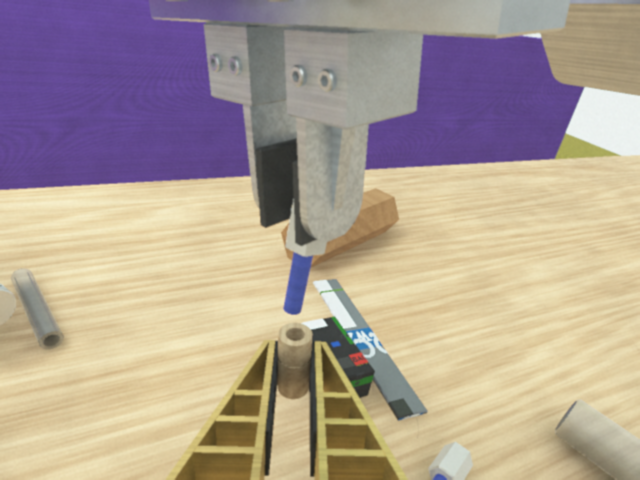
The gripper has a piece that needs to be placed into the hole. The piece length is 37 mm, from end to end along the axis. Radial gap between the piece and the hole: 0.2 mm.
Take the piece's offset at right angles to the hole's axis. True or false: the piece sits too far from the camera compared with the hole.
False
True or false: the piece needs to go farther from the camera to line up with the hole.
True
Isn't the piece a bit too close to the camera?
Yes
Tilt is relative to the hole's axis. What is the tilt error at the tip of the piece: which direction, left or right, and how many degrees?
Left, 7°
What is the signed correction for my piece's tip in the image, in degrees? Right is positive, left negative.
7°
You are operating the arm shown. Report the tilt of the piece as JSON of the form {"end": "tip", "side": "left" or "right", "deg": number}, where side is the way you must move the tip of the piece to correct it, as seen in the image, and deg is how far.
{"end": "tip", "side": "right", "deg": 7}
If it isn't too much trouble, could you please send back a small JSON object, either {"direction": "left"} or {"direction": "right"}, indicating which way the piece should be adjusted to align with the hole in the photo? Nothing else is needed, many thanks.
{"direction": "right"}
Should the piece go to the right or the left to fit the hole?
It should go to the right.
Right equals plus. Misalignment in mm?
-1.2 mm
